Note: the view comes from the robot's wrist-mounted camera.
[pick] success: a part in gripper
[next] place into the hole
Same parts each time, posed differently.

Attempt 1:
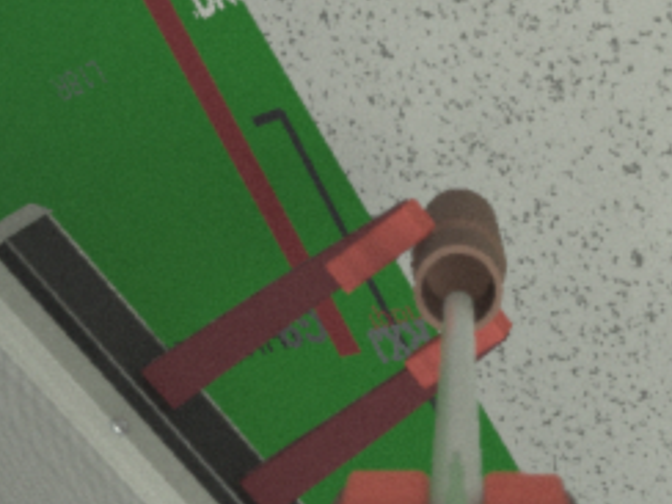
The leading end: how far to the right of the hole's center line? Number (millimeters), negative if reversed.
0.0
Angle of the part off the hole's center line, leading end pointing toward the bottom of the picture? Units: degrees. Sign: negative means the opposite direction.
0
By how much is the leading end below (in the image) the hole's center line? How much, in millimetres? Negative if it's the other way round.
0.0
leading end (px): (458,305)
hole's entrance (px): (458,290)
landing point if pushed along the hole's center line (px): (458,290)

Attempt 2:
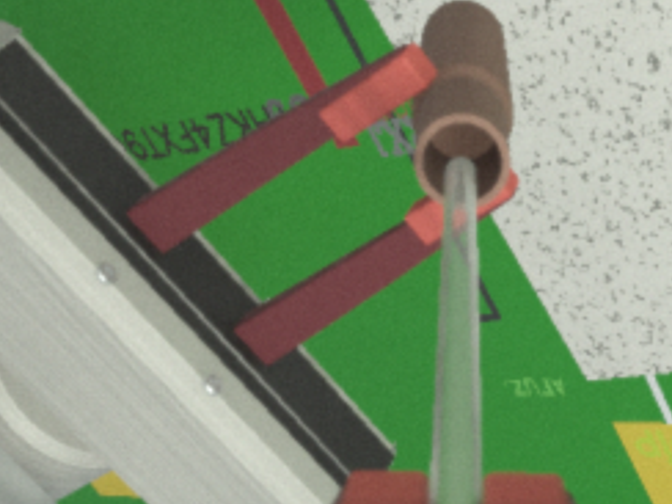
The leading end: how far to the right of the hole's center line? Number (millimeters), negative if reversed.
-0.3
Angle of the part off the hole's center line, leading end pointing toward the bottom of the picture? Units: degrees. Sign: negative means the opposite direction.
0
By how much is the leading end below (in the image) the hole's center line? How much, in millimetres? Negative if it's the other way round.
-0.7
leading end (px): (460,172)
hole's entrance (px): (462,162)
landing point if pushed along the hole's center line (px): (460,159)

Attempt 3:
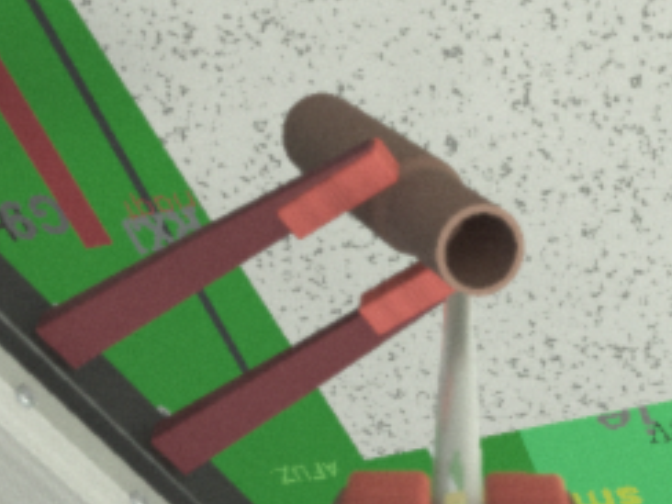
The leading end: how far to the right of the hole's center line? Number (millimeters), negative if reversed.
-7.6
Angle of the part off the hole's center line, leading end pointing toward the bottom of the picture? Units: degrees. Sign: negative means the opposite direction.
9
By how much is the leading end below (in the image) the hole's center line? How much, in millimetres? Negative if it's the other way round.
7.2
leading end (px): (458,305)
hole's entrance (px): (481,251)
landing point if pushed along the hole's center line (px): (444,293)

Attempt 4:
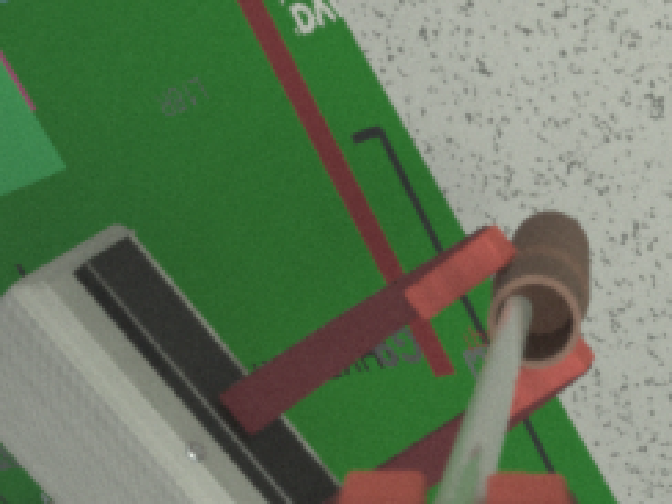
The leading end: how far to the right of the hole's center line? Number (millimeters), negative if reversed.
-2.9
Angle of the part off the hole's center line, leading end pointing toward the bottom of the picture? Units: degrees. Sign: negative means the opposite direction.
0
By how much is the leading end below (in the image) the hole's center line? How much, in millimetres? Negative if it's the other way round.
-2.8
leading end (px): (517,310)
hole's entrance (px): (534,322)
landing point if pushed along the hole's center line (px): (518,307)

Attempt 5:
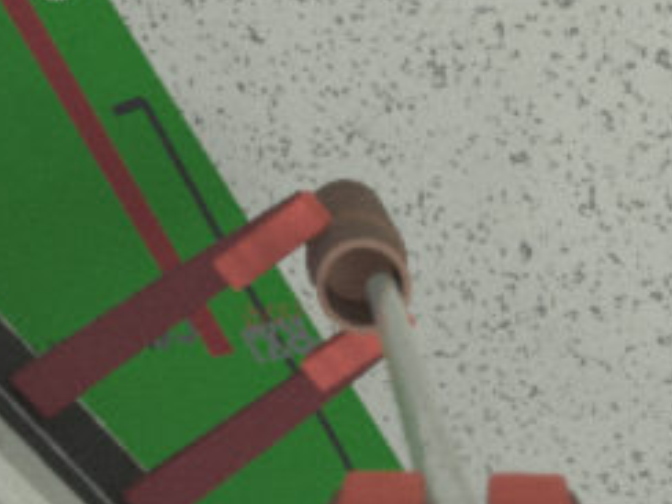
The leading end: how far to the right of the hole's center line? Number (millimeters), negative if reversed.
2.9
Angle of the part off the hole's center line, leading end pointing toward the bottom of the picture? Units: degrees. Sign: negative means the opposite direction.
-1
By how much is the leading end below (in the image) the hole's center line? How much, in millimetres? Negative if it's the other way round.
-0.6
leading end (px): (381,287)
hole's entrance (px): (364,287)
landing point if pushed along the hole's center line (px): (380,283)

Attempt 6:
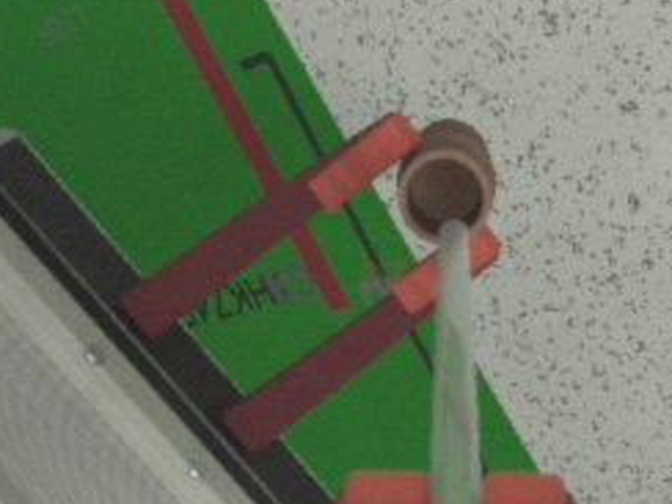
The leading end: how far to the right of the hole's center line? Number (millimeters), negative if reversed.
1.5
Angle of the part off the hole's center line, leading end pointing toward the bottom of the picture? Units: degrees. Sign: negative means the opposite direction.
-6
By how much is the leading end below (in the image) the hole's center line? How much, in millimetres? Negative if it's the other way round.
5.2
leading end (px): (453,234)
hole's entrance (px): (444,198)
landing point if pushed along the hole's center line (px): (453,227)

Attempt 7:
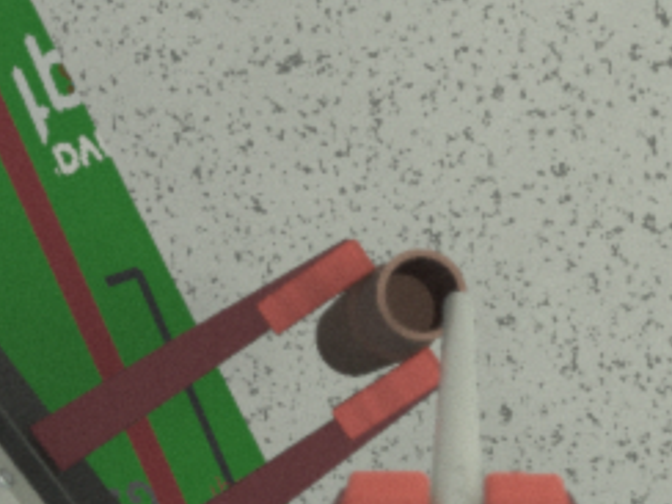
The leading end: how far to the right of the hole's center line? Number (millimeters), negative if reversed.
4.2
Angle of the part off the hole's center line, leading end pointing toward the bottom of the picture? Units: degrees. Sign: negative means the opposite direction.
-14
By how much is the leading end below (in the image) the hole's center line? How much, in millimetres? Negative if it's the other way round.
3.3
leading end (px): (458,305)
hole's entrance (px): (422,294)
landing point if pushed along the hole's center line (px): (444,312)

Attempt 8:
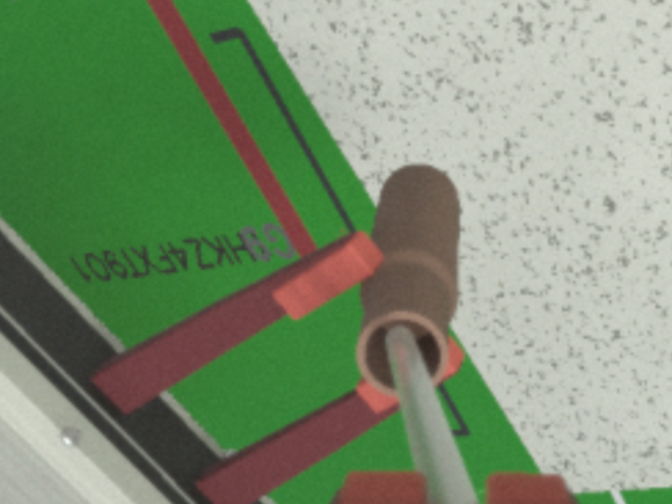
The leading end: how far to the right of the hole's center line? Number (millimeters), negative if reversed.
-0.8
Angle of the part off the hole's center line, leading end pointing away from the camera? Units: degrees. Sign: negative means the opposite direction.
12
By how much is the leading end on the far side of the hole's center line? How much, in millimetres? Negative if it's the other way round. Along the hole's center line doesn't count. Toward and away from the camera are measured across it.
-6.2
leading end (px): (399,340)
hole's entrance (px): (402,355)
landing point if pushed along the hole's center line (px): (401,323)
